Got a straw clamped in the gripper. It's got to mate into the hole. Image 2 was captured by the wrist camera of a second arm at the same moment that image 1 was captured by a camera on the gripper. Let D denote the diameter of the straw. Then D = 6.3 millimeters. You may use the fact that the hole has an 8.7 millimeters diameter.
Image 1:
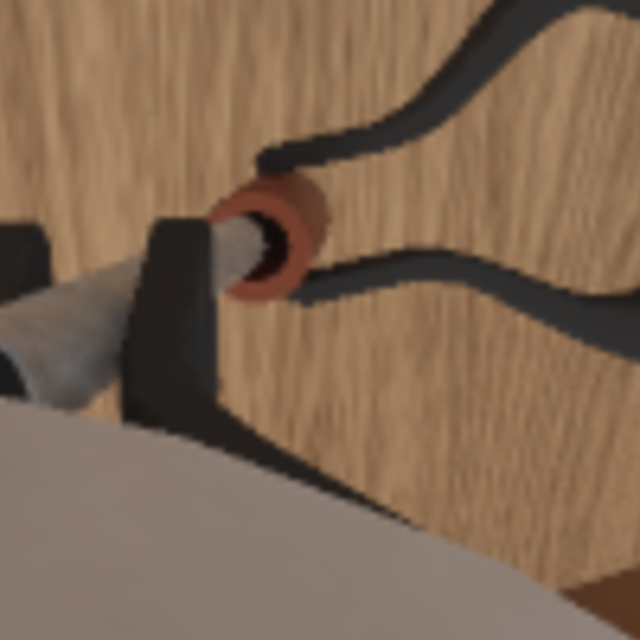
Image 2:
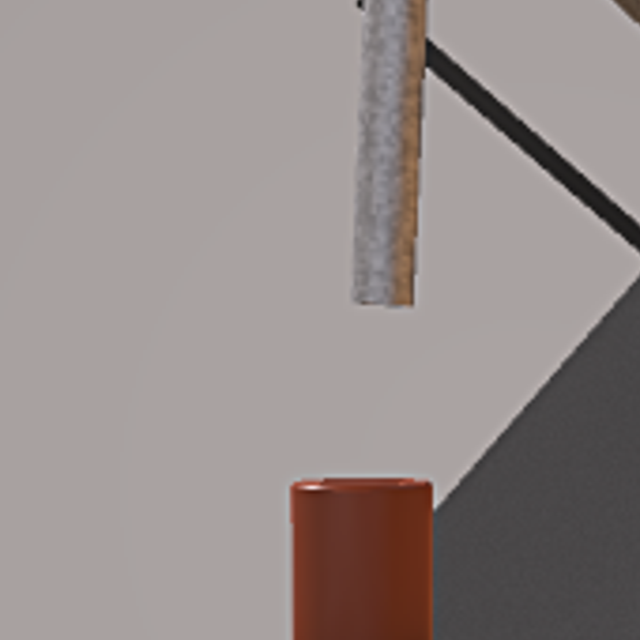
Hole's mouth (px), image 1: [255, 246]
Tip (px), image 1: [237, 245]
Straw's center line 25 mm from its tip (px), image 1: [219, 255]
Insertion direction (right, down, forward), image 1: [0.04, 0.04, 1.00]
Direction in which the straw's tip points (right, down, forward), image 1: [0.00, 0.11, 0.99]
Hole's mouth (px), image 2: [362, 481]
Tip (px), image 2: [382, 304]
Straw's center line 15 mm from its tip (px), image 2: [388, 151]
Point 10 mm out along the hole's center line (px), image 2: [361, 383]
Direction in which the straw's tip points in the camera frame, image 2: [-0.06, 0.99, 0.13]
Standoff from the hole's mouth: 17.8 mm
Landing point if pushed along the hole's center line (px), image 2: [383, 481]
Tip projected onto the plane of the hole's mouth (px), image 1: [253, 229]
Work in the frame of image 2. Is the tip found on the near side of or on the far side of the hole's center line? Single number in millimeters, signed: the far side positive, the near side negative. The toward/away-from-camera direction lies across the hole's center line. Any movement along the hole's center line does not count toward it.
-0.5
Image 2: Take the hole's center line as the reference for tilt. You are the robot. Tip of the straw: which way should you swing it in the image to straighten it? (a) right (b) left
a
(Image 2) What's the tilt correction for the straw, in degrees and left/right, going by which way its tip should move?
3° right
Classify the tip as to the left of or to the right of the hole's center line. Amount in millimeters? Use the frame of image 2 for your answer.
2.1 mm right
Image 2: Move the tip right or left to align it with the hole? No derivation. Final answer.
Left
